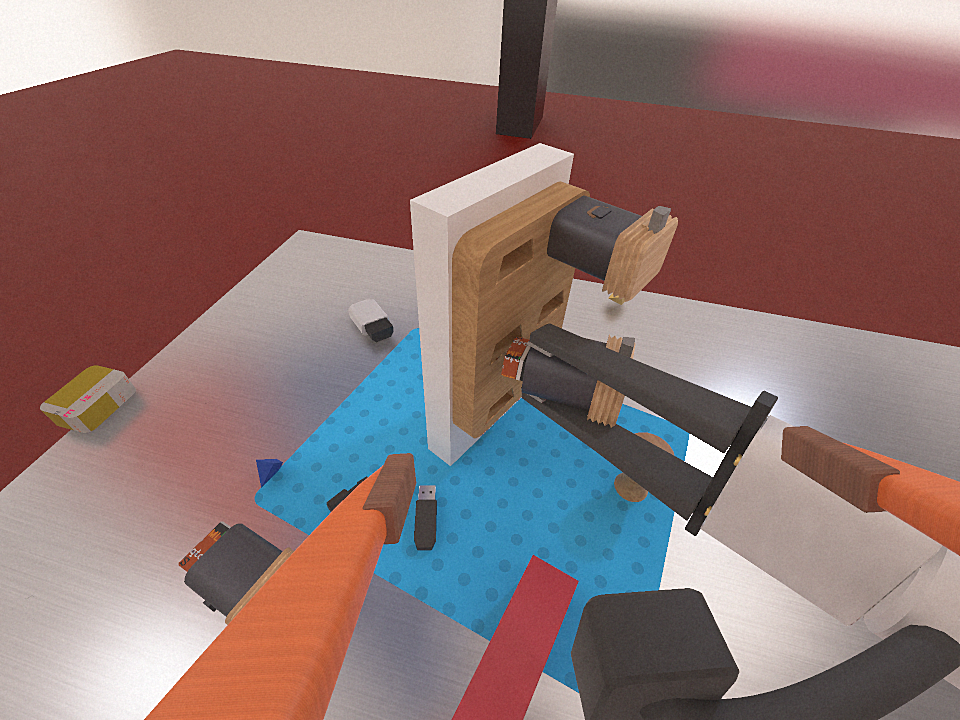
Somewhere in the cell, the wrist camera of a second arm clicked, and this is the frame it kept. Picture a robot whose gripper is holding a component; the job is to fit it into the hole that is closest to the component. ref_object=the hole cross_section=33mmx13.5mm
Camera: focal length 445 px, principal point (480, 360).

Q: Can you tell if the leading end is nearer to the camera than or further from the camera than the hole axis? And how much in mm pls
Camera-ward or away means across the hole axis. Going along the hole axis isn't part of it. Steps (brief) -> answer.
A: Leading end at (509, 353), hole at (507, 342)
Gap along the axis ≈ 7.0 mm
Pushed straight in, it lands at (500, 348)
Its miss has a component of 3.6 px nearer to the camera
Scale that way ≈ 0.67 px/mm
Offset = 3.6 / 0.67 = 5.4 mm
Answer: 5.4 mm nearer
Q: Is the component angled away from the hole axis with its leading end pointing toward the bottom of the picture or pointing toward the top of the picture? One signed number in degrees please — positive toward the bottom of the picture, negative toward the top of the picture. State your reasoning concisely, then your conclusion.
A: Leading end at (509, 353)
30 mm back along its center line: (558, 366)
If it were straight, that would be at (551, 378)
The difference has a component of 14.1 px toward the top of the picture
At about 1.75 px/mm, that's 14.1 / 1.75 = 8.1 mm
Its rear end leans asin(8.1 / 30) = 16° that way, so its leading end points toward the bottom of the picture
Answer: 16
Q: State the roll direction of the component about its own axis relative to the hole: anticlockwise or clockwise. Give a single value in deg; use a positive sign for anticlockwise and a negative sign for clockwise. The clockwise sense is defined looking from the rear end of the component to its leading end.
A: -8
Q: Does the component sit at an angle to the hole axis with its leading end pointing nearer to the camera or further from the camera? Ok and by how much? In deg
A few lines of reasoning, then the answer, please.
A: If it were straight, the component would be seen about 67° from end-on
It's seen about 79° from end-on
Its rear end leans 79 - 67 = 12° further from the camera, so its leading end points nearer to the camera
Answer: 12 deg nearer
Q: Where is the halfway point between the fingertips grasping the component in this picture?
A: (533, 360)
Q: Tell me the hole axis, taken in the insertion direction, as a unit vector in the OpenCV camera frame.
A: [-0.77, -0.47, 0.43]
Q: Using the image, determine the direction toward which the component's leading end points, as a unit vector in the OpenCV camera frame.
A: [-0.94, -0.25, 0.25]
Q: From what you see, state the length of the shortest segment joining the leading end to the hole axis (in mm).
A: 7.5
